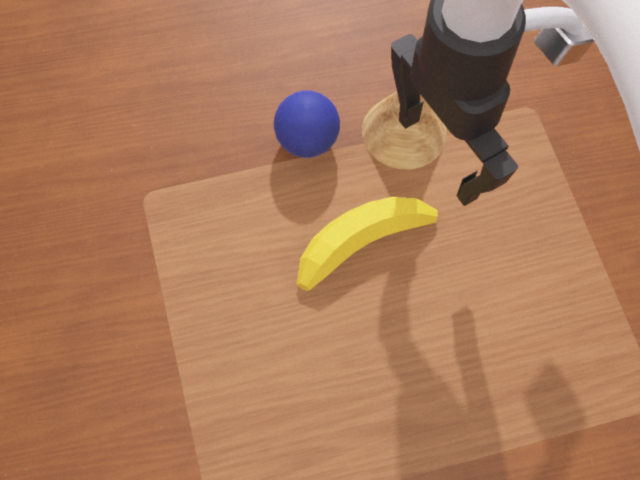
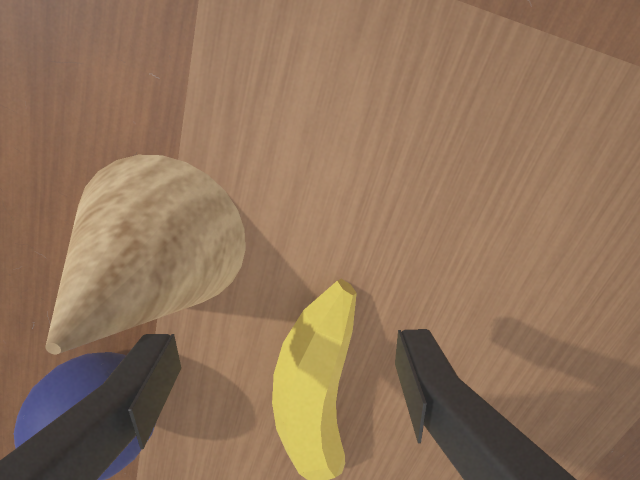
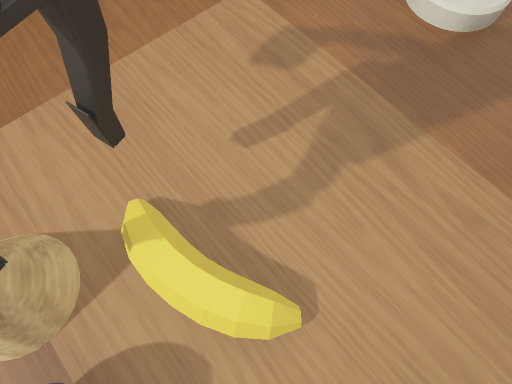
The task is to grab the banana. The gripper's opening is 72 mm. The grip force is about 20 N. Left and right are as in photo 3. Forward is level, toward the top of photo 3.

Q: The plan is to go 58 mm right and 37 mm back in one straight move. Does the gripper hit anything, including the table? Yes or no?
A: No
